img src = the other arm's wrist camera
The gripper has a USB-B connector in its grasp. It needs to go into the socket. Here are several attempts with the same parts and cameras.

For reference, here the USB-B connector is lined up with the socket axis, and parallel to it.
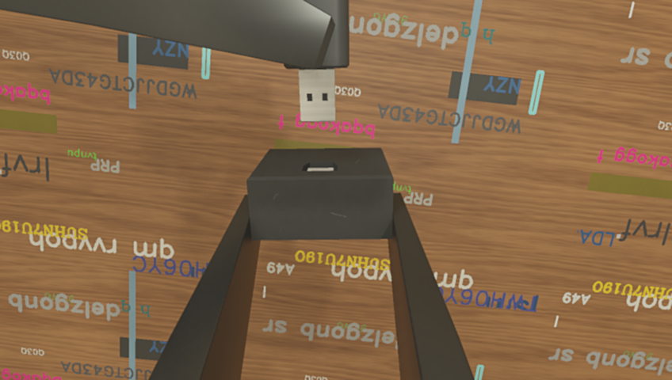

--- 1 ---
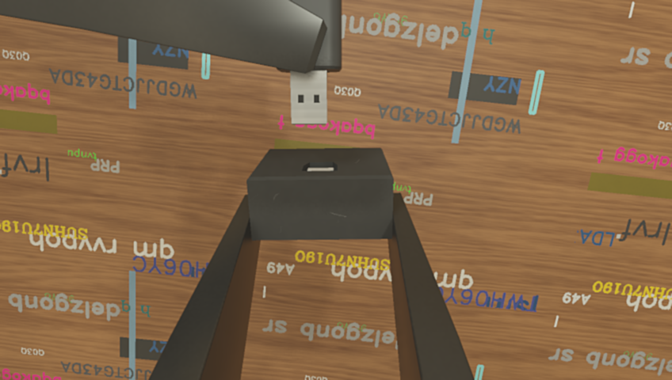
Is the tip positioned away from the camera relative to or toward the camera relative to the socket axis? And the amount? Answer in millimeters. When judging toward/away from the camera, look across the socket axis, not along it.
Toward, 3.0 mm
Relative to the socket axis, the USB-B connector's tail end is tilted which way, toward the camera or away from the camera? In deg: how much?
Away, 7°
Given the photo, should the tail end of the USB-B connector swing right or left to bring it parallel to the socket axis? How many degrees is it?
Left, 1°
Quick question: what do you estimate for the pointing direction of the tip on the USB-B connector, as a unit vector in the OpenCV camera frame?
[0.01, 0.98, 0.20]
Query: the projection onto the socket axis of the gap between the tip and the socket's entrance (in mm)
11.2 mm

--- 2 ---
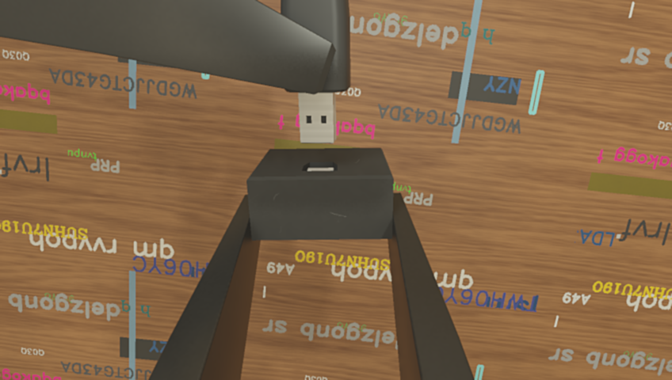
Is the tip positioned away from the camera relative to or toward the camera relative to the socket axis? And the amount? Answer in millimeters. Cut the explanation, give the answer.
0.0 mm
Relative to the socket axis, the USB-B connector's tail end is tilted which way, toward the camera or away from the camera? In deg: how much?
0°
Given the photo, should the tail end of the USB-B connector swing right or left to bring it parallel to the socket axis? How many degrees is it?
0°
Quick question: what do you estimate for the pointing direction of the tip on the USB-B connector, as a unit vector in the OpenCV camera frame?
[0.02, 0.95, 0.32]
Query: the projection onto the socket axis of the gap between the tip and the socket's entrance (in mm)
6.6 mm

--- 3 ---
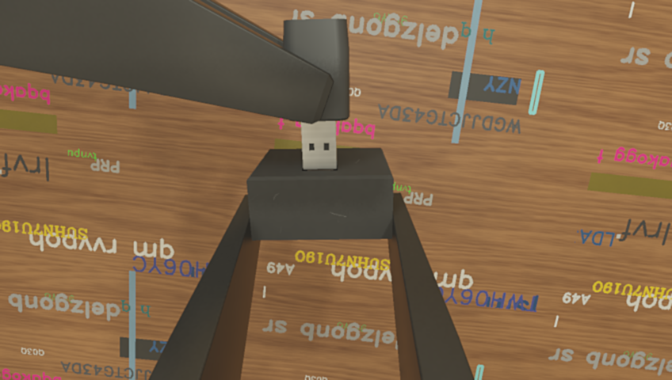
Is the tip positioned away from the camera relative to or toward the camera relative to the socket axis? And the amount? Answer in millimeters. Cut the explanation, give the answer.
Toward, 0.1 mm
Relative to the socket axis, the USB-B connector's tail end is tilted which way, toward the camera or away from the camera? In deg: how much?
0°
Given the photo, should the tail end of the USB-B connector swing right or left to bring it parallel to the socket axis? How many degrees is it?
0°
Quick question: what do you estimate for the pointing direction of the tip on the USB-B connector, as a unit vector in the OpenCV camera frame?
[0.02, 0.94, 0.33]
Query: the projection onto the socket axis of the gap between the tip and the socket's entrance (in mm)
0.2 mm

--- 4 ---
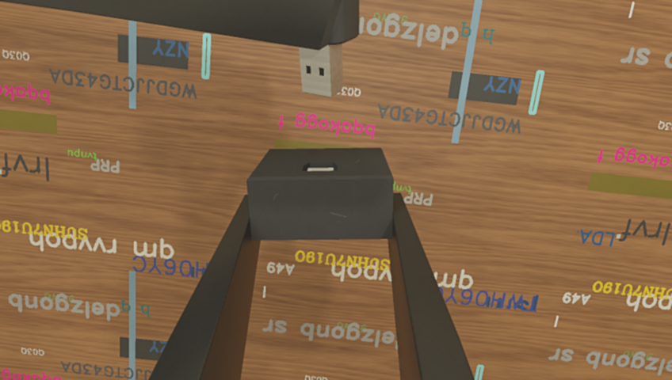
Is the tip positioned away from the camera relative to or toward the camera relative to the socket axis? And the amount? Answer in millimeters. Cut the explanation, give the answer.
Toward, 0.1 mm
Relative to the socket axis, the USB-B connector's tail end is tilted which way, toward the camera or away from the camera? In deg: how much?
Toward, 14°
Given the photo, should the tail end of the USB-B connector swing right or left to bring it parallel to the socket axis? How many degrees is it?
Right, 2°
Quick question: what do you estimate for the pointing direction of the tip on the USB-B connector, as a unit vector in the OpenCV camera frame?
[0.04, 0.84, 0.54]
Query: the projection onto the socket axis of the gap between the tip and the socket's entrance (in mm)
18.5 mm

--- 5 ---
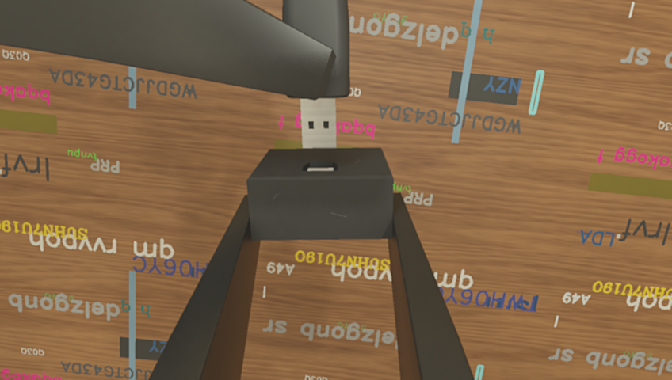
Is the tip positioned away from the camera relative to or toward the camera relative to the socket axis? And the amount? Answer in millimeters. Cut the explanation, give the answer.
Away, 0.1 mm
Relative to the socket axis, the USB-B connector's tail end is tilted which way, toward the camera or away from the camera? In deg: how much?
0°
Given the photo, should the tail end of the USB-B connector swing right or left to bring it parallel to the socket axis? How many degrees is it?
0°
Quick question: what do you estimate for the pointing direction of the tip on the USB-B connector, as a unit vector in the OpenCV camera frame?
[0.02, 0.95, 0.33]
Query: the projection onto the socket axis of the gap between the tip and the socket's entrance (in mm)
5.3 mm
